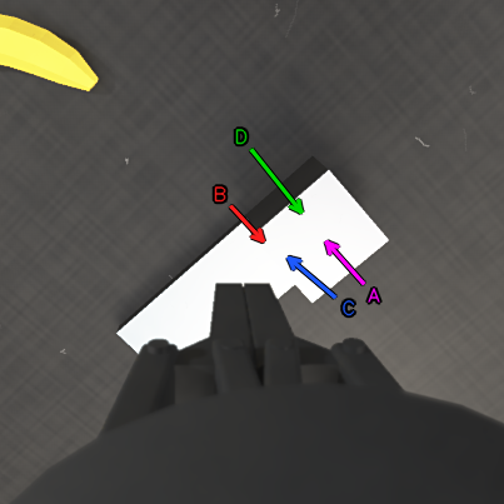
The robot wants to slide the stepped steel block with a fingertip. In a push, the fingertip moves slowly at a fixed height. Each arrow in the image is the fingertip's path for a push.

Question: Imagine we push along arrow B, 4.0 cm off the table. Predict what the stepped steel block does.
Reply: It slides along with almost no turn.
